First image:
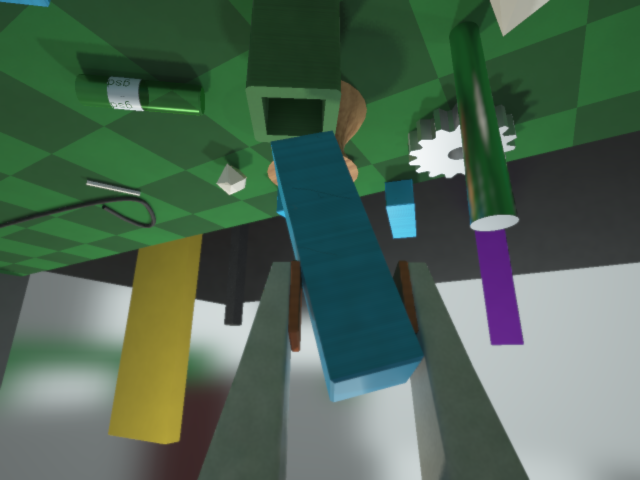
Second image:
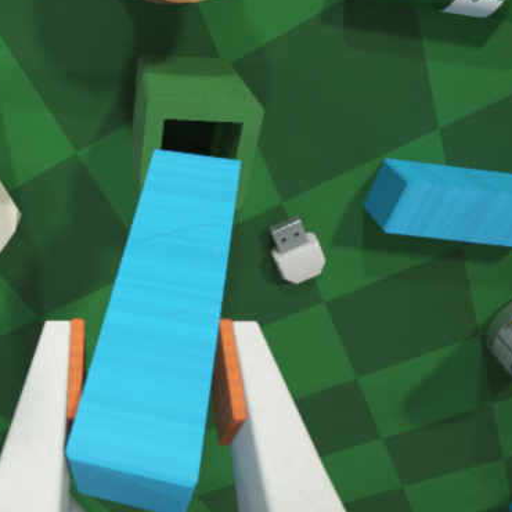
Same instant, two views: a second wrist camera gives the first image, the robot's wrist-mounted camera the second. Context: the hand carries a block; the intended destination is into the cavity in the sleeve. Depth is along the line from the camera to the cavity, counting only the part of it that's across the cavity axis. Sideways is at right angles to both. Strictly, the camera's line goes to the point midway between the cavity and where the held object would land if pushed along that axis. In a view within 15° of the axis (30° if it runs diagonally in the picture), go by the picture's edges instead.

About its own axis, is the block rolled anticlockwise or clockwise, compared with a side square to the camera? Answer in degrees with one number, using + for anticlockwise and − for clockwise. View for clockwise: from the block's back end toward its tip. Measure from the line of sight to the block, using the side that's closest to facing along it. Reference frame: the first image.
-10
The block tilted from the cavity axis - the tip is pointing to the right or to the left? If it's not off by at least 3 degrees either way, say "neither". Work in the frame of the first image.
Left
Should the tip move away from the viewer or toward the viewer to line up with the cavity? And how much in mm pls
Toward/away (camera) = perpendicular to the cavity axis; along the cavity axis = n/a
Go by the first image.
0.5 mm away
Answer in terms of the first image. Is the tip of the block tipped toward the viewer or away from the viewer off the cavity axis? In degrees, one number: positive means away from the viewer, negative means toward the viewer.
17
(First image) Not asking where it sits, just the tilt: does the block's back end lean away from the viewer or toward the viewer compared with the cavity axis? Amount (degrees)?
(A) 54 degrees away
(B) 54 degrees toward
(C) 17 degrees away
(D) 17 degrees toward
D
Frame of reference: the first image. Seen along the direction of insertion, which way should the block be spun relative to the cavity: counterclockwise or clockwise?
It should be spun clockwise.
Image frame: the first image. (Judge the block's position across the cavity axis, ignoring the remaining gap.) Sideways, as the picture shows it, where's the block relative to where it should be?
Too far right
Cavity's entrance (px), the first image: (294, 118)
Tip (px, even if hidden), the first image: (303, 158)
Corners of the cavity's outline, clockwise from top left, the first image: (261, 97), (325, 99), (322, 136), (266, 135)
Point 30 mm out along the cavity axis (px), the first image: (292, 194)
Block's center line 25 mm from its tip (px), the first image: (320, 213)
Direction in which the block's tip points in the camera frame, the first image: [-0.24, -0.80, 0.55]
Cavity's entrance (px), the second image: (197, 158)
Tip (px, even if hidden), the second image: (192, 185)
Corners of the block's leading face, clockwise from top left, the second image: (157, 150), (237, 160), (224, 218), (154, 207)
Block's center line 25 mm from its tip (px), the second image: (177, 259)
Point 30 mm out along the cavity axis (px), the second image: (216, 211)
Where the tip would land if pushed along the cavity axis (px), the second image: (185, 159)
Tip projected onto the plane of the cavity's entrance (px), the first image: (304, 118)
